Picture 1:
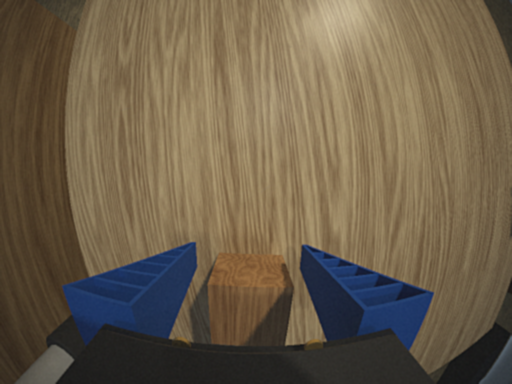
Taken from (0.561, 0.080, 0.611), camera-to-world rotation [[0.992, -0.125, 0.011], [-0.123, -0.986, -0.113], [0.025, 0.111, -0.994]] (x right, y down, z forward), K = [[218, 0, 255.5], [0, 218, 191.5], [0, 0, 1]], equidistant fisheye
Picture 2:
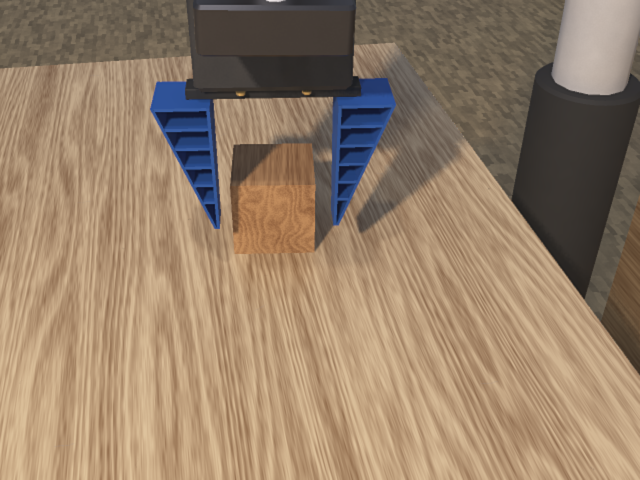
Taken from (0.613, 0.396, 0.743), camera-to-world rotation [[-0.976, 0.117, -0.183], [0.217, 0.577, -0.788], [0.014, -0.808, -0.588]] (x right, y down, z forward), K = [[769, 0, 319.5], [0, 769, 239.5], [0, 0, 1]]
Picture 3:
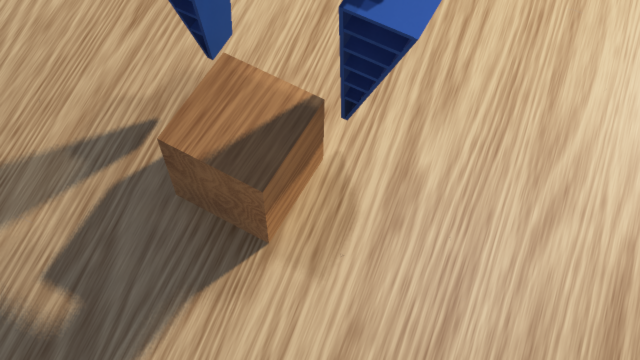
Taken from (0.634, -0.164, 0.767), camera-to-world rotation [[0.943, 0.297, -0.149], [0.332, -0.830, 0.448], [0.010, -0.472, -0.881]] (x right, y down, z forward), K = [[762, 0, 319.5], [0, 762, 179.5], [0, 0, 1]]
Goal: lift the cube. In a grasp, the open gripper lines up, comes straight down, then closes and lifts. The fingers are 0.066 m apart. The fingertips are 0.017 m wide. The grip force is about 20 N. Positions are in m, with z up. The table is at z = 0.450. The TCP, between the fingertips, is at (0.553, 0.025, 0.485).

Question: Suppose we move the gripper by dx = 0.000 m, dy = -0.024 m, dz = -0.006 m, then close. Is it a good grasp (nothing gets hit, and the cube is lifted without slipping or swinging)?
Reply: Yes.
